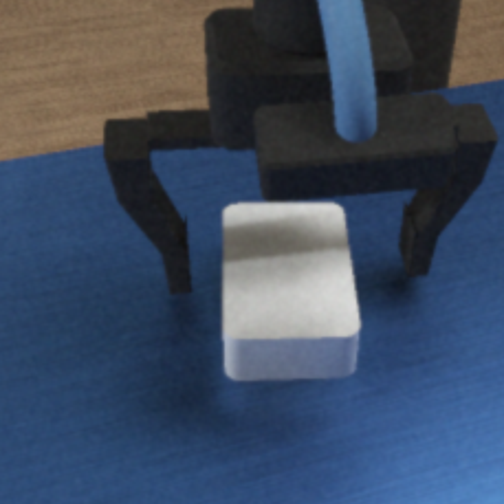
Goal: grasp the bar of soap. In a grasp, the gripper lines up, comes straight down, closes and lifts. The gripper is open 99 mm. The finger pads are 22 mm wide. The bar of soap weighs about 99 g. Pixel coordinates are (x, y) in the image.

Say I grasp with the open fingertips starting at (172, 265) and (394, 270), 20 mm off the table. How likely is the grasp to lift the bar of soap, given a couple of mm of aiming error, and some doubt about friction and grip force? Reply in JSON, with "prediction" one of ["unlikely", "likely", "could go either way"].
{"prediction": "likely"}
